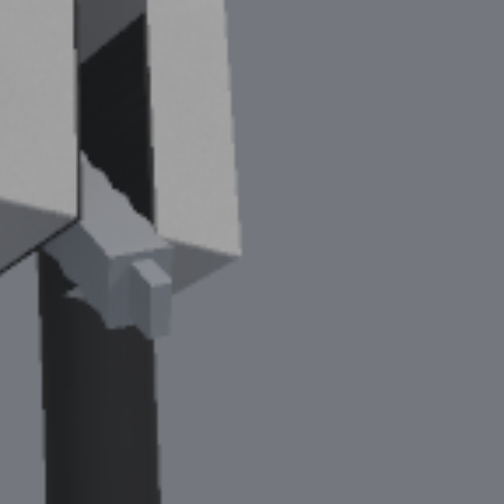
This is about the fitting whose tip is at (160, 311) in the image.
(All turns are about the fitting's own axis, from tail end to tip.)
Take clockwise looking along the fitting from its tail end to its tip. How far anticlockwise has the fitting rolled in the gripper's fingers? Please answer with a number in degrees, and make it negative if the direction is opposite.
-23
